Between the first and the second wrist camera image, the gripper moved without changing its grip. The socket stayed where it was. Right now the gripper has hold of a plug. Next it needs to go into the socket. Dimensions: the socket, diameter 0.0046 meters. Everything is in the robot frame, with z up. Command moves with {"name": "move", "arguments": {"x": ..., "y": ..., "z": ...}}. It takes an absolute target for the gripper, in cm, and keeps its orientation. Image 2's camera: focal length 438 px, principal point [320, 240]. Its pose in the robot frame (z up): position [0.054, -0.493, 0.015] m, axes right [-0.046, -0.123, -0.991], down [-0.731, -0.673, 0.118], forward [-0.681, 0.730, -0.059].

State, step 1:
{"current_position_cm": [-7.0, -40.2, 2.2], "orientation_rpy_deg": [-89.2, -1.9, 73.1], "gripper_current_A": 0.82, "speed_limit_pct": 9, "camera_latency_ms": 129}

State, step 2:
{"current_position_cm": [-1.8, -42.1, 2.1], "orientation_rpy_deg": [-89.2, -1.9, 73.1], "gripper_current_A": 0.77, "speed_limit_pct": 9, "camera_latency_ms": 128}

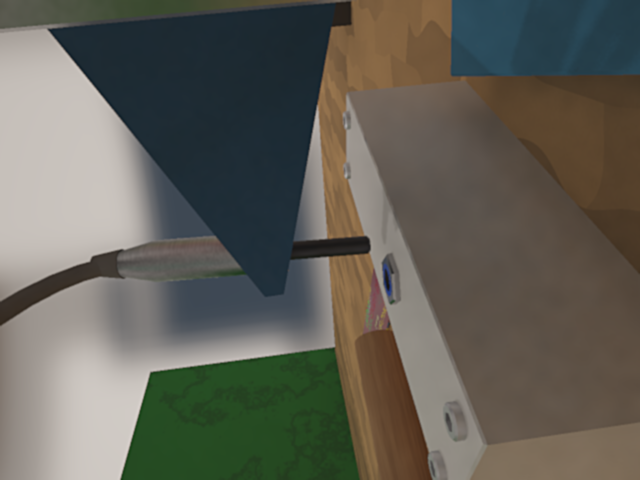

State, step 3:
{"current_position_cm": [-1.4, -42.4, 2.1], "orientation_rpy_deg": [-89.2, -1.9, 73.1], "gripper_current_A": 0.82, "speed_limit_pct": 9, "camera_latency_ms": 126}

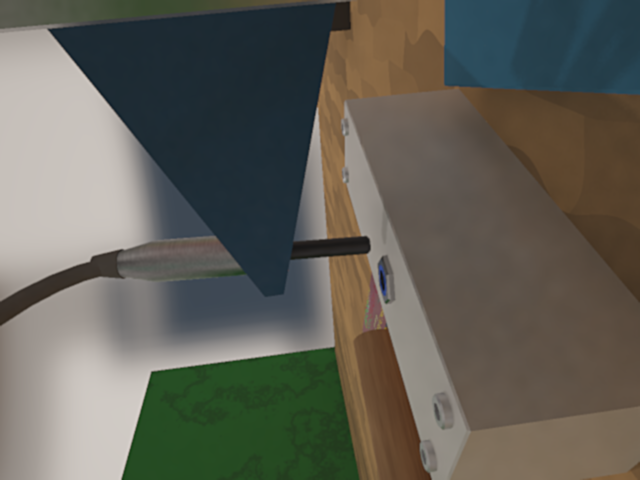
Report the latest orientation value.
[-89.2, -1.9, 73.1]

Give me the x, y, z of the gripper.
[-1.4, -42.4, 2.1]

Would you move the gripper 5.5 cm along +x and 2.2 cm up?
{"name": "move", "arguments": {"x": 4.1, "y": -42.4, "z": 4.3}}

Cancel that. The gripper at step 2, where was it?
[-1.8, -42.1, 2.1]
